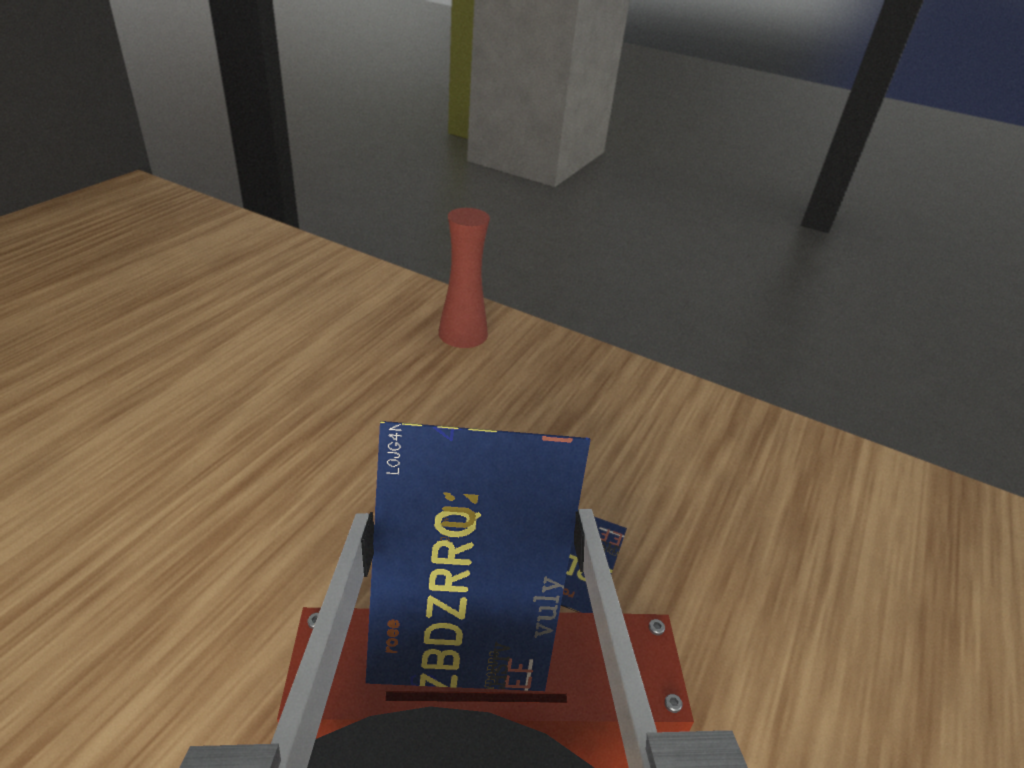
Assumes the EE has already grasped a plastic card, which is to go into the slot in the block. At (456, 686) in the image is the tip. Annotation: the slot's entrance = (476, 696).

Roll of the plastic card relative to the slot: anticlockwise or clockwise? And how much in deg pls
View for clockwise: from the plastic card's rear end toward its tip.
0 degrees
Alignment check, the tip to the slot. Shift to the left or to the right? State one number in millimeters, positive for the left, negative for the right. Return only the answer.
-6.5
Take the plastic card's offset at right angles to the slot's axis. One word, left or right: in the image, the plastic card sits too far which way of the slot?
left
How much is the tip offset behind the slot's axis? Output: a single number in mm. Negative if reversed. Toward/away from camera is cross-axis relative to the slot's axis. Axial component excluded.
-1.1
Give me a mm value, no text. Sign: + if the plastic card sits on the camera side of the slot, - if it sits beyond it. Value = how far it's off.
1.1
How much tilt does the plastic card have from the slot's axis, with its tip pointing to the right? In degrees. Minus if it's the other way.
-2
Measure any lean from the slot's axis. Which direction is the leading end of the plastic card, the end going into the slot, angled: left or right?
left
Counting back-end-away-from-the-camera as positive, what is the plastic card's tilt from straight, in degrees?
17 degrees
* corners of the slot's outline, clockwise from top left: (386, 691), (565, 693), (566, 702), (385, 700)
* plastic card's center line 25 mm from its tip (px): (464, 620)
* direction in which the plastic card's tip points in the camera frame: [-0.12, 0.92, 0.37]
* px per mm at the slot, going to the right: 3.2
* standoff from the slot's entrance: 7.4 mm
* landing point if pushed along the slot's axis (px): (455, 699)
